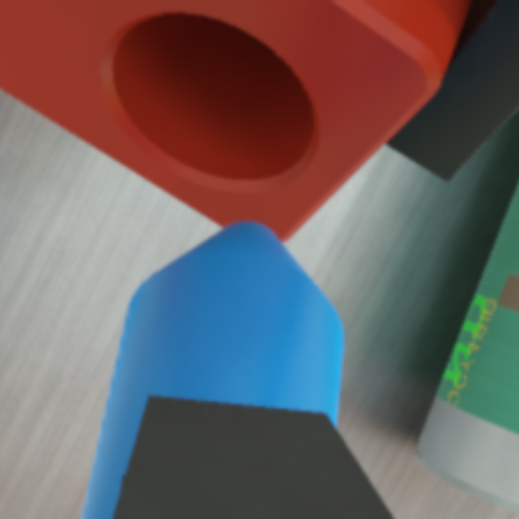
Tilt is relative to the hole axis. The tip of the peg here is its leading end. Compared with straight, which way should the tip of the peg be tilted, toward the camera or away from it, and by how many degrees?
Toward the camera, 11.6°
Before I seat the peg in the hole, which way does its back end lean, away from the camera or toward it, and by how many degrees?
Toward the camera, by 11.6 degrees.
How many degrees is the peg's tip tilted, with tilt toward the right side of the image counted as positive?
-9.8°
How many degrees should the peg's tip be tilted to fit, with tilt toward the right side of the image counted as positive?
9.8°
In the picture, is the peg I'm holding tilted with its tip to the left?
Yes
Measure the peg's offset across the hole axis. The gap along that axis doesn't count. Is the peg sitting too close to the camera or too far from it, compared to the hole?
Too far
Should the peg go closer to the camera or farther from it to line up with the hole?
Closer
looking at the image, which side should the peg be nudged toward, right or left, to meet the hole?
left
